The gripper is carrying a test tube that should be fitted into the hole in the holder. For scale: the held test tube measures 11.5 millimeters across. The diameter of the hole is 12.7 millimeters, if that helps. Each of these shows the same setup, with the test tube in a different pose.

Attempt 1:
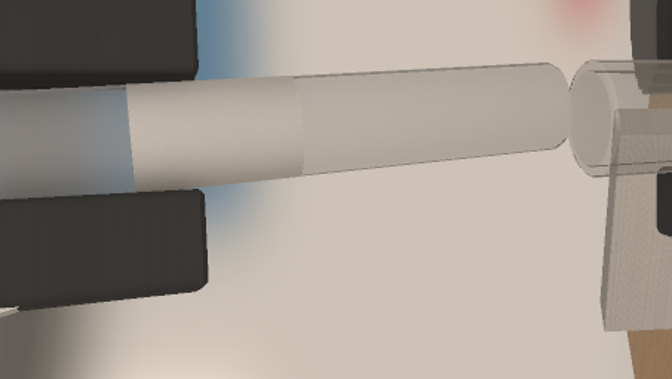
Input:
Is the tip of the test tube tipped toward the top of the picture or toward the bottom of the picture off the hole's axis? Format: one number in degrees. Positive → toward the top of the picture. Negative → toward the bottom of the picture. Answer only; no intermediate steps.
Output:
3
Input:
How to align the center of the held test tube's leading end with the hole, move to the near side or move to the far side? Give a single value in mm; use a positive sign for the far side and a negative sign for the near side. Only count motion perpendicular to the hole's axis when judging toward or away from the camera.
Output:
-2.5
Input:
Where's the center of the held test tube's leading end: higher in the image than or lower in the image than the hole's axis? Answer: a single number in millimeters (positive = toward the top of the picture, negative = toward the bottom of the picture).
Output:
1.9
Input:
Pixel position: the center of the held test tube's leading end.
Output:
(555,105)
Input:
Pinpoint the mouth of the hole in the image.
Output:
(589,118)
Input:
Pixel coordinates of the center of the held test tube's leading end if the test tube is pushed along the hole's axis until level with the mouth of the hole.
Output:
(580,104)

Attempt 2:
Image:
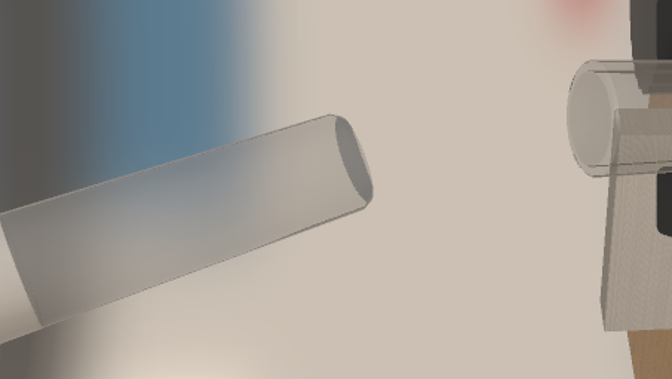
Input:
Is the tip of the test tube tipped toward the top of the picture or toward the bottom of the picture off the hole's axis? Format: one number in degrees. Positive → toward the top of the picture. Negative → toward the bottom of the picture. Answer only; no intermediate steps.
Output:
16
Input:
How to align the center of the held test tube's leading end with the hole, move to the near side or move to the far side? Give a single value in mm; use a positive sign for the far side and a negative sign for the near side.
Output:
0.9
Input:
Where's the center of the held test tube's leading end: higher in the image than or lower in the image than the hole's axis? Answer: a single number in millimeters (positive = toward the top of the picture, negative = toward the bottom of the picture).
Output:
-3.7
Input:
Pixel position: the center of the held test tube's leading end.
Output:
(353,159)
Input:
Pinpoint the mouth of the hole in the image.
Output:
(589,118)
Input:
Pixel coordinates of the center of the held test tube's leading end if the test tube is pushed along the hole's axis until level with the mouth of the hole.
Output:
(593,147)

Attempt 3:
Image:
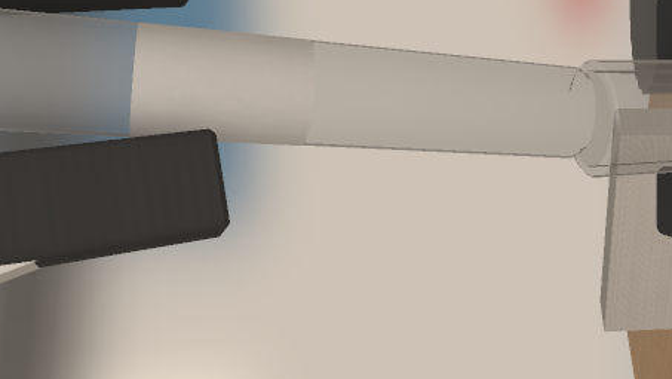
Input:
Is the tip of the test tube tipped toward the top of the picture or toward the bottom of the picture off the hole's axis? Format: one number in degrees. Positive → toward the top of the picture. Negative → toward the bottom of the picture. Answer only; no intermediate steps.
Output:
-6
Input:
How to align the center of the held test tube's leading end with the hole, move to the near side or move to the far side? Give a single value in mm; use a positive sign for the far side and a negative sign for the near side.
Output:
4.0
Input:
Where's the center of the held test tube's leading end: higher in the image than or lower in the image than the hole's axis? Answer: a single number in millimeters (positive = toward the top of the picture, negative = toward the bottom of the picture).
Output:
0.8
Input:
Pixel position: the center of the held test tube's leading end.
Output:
(578,113)
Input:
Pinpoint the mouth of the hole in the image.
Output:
(589,118)
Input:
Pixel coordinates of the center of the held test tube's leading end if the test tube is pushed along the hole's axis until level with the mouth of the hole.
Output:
(602,112)

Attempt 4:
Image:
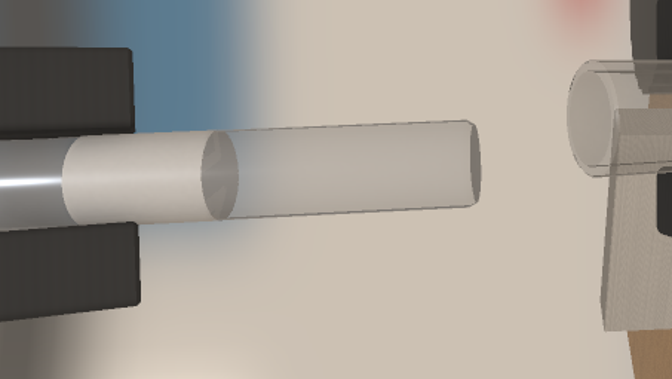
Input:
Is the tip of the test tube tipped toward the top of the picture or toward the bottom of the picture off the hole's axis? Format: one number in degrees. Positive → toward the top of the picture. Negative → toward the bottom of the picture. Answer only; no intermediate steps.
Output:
0
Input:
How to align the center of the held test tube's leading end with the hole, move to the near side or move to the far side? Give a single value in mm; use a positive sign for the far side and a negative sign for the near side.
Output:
-7.5
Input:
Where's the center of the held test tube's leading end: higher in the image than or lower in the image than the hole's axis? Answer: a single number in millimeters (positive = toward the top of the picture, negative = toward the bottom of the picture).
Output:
-5.1
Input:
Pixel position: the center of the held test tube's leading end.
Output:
(475,163)
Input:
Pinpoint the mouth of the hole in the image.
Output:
(589,118)
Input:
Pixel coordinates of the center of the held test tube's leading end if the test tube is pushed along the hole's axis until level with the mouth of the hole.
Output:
(567,157)

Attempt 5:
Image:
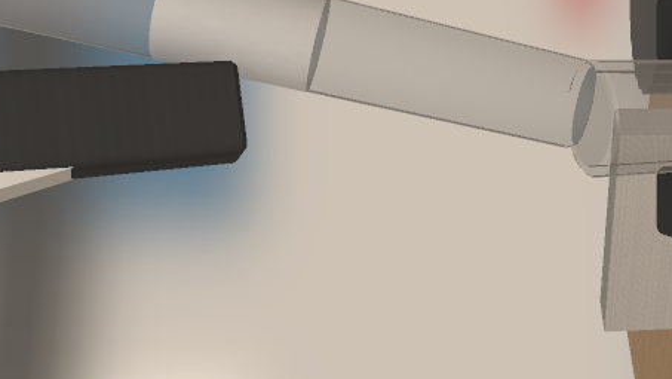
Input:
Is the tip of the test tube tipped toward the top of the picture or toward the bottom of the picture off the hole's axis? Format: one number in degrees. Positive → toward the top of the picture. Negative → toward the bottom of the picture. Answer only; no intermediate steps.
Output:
-14
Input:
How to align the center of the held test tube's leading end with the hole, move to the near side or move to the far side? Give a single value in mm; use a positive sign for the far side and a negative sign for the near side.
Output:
3.5
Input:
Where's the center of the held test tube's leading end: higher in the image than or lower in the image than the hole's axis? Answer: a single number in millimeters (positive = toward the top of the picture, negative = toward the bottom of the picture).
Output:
1.8
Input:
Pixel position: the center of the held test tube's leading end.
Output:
(583,105)
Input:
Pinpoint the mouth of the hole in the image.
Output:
(589,118)
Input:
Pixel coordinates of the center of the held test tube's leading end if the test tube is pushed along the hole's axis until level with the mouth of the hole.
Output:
(601,105)

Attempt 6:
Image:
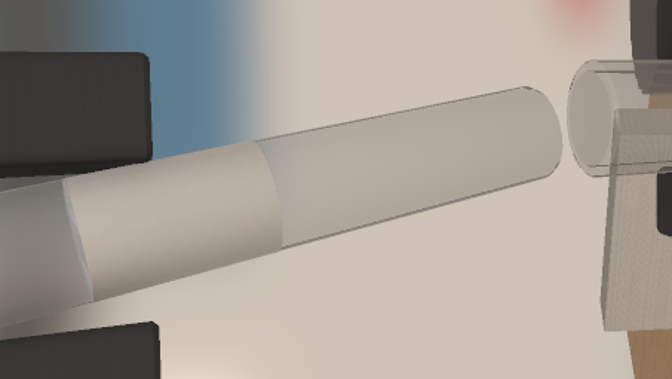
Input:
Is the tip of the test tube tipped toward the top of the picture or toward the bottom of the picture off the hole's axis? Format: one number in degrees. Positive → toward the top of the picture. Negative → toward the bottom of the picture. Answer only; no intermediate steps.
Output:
10
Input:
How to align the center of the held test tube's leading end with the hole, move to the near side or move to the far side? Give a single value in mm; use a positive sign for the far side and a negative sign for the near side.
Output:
4.8
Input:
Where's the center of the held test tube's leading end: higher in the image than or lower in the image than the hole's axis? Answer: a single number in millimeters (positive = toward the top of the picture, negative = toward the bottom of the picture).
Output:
-1.3
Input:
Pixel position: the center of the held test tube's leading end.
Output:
(540,130)
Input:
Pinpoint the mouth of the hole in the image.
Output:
(589,118)
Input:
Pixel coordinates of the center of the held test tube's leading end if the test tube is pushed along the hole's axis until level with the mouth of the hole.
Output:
(605,128)

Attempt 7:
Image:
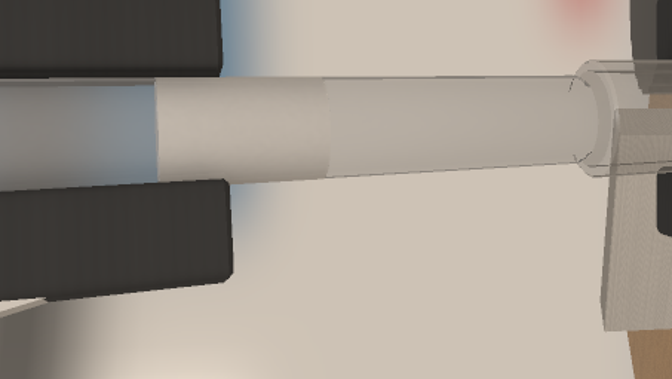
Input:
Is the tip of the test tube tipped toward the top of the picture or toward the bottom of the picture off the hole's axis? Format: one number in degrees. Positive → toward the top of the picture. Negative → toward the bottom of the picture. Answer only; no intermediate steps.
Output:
0
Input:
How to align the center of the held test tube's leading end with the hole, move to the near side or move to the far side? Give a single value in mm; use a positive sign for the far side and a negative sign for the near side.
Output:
0.0
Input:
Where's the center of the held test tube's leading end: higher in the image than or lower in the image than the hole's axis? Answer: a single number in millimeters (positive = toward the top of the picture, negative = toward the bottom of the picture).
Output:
0.0
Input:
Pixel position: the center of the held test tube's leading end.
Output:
(580,119)
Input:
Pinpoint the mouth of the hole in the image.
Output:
(589,118)
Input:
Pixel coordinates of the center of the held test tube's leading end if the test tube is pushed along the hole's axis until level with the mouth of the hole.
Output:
(589,118)
